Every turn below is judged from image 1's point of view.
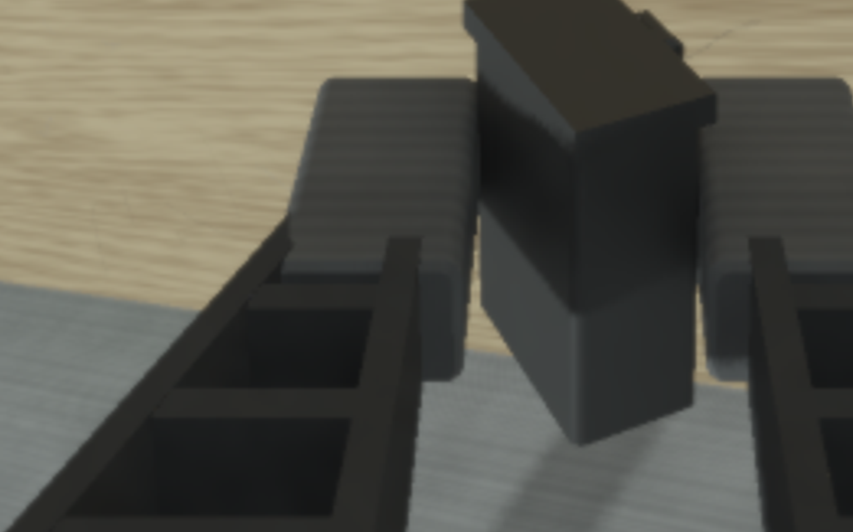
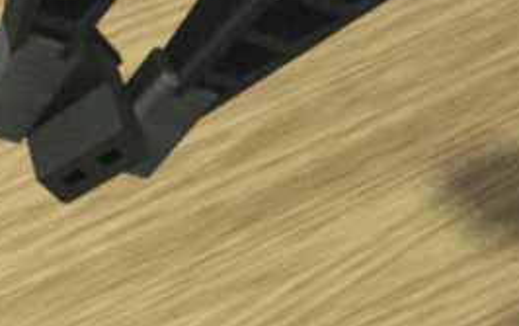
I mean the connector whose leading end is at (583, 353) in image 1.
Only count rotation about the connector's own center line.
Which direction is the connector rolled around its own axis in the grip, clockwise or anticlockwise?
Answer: anticlockwise
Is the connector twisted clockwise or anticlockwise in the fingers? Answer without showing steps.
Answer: anticlockwise
